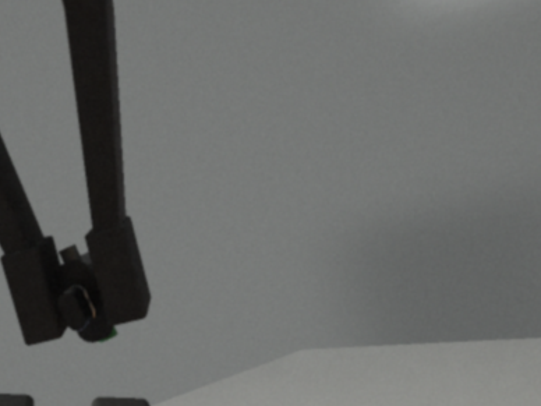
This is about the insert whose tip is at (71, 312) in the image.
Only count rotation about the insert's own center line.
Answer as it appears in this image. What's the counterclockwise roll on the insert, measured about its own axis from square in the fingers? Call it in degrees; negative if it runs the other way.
10
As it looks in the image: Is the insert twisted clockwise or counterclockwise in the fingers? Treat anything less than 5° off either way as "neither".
Counterclockwise
